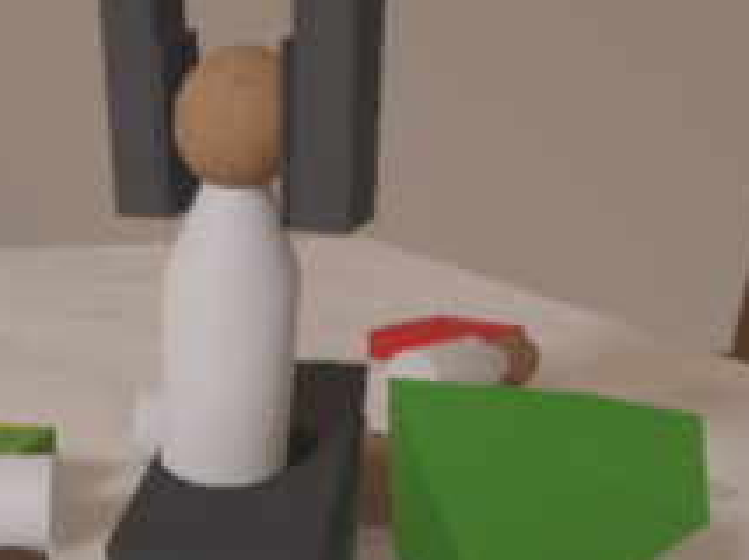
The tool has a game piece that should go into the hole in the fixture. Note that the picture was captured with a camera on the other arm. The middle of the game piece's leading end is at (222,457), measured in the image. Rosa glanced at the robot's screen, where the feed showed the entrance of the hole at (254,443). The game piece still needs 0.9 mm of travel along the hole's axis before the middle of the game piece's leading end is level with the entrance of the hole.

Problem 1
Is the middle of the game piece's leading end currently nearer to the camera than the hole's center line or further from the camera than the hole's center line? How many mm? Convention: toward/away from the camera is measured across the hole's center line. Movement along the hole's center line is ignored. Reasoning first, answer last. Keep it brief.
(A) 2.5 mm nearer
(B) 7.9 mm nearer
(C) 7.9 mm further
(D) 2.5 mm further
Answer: Leading end at (222,457), hole at (254,443)
Gap along the axis ≈ 0.9 mm
Pushed straight in, it lands at (222,461)
Its miss has a component of 17.0 px nearer to the camera
Scale that way ≈ 2.15 px/mm
Offset = 17.0 / 2.15 = 7.9 mm
=> B

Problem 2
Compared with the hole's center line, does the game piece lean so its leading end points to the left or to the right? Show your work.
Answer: Leading end at (222,457)
50 mm back along its center line: (236,201)
If it were straight, that would be at (221,198)
The difference has a component of 15.3 px to the right
At about 5.72 px/mm, that's 15.3 / 5.72 = 2.7 mm
Its tail end leans asin(2.7 / 50) = 3° that way, so its leading end points to the left
=> left

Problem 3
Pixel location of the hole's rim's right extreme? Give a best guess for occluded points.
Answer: (319,442)

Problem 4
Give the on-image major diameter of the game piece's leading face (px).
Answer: 119 px

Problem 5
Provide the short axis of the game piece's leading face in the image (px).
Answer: 56 px

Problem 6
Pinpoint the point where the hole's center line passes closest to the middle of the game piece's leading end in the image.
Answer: (254,439)
